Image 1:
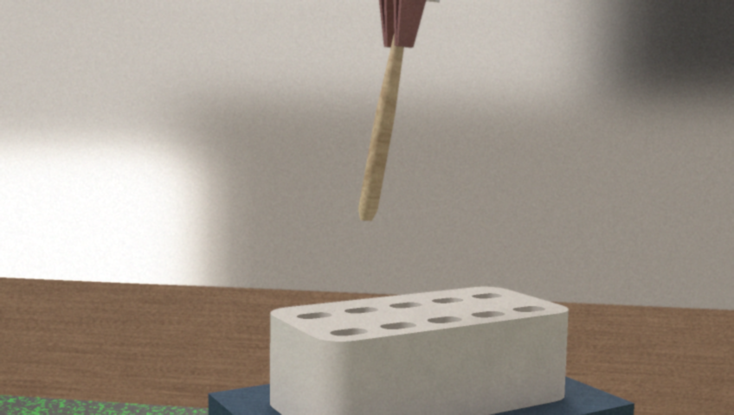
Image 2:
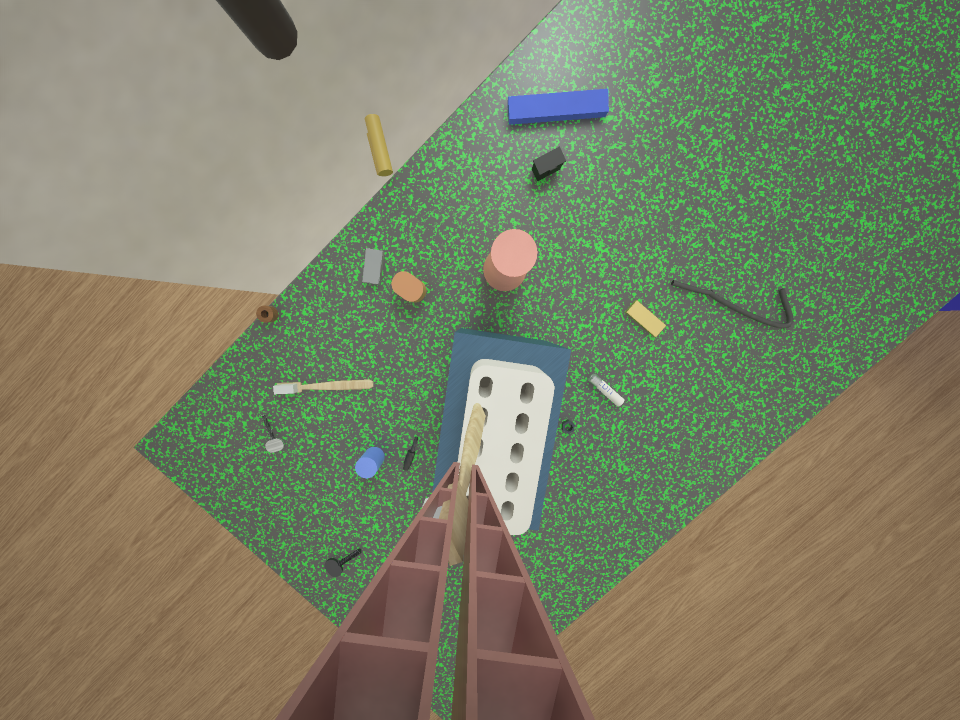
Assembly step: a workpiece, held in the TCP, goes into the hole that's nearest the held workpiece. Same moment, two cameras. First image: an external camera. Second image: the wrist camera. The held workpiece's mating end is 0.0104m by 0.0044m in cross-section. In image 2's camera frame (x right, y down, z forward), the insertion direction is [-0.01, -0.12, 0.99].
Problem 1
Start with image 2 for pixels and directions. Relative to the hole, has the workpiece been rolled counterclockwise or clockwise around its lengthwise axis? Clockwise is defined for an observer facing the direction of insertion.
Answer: Counterclockwise
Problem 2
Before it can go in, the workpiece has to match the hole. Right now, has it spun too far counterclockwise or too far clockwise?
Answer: counterclockwise
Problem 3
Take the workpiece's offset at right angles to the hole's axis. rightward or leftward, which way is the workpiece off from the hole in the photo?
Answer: leftward
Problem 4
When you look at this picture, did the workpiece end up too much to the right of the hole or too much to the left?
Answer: left
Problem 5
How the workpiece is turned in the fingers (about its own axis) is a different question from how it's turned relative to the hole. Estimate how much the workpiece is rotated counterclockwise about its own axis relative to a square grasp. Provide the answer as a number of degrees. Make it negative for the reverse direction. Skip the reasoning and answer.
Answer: 32.0
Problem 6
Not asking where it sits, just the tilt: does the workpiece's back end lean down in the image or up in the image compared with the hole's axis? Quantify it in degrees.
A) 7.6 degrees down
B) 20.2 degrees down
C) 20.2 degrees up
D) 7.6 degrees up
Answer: A
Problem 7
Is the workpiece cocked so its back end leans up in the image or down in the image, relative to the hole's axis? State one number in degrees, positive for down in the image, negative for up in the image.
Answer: 7.6
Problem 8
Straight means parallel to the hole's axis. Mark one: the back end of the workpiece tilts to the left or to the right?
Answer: left
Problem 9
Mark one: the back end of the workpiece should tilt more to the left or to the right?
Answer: right
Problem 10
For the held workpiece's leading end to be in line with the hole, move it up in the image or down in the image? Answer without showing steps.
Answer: Up
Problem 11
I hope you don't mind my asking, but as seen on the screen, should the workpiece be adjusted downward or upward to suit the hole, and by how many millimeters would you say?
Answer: Upward, 3.9 mm
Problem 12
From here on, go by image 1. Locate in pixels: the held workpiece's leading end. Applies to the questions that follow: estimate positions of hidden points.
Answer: (366, 220)
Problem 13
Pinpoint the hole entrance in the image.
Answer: (348, 332)
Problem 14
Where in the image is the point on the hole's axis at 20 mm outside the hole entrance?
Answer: (349, 279)
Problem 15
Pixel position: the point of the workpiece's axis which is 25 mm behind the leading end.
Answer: (378, 153)
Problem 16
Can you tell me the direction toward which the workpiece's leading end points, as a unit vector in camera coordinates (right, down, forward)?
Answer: [-0.18, 0.98, 0.10]
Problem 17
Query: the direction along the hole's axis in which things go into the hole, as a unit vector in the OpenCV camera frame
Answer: [-0.02, 0.99, 0.11]
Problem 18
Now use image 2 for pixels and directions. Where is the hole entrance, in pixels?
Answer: (485, 387)
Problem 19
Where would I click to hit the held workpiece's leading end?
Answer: (479, 408)
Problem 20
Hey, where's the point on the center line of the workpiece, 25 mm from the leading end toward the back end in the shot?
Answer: (475, 427)
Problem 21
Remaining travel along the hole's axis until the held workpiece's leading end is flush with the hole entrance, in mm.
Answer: 42.3 mm
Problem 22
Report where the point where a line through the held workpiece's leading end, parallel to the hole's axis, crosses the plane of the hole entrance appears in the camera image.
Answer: (479, 392)
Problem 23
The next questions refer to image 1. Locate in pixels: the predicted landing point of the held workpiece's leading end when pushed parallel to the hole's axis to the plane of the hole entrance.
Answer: (364, 332)
